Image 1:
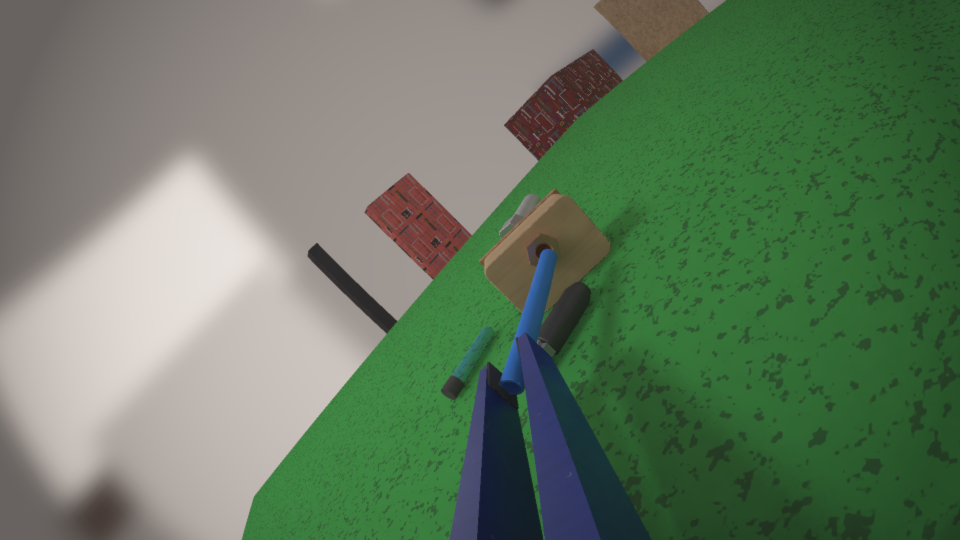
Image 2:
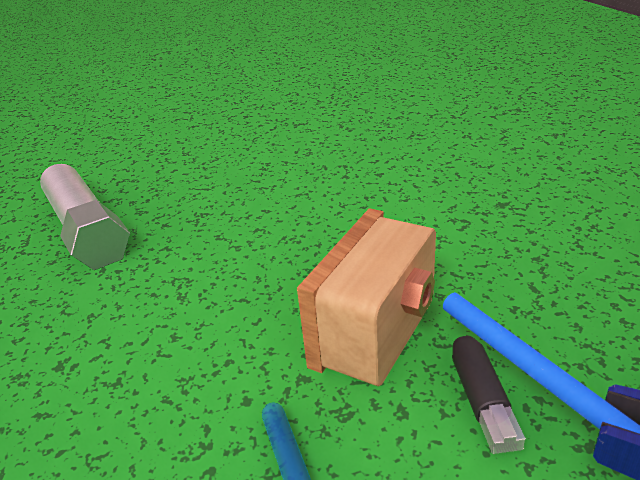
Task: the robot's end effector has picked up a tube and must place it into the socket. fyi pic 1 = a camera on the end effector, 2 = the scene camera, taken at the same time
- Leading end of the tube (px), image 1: [548, 256]
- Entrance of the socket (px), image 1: [544, 252]
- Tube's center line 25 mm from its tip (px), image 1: [541, 284]
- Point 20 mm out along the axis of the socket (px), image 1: [550, 260]
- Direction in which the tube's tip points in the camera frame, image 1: [0.29, -0.55, 0.78]
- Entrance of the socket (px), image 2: [426, 294]
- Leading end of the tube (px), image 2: [450, 301]
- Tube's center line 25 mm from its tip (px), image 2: [496, 335]
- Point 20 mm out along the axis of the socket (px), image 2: [472, 307]
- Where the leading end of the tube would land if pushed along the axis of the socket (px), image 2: [427, 295]
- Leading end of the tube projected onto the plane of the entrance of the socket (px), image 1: [545, 252]
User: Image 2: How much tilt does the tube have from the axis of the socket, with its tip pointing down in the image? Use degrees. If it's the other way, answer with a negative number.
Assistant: -19
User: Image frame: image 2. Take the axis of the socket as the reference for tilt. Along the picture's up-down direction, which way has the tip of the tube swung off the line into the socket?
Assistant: Upward
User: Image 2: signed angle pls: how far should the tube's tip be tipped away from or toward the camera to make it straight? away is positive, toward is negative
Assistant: -19°
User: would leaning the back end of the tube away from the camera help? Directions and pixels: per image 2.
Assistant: yes
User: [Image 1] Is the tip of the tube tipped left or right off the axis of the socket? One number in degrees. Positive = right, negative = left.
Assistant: 17
